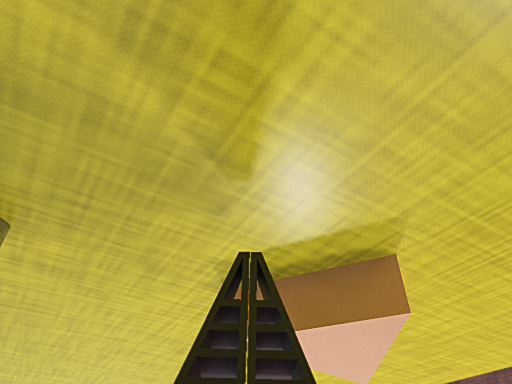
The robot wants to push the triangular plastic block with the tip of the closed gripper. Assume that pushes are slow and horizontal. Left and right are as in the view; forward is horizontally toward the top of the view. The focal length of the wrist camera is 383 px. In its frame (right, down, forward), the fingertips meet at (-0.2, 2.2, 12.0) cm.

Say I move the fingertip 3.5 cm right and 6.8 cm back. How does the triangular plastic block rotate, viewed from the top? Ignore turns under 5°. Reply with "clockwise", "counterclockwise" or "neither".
neither
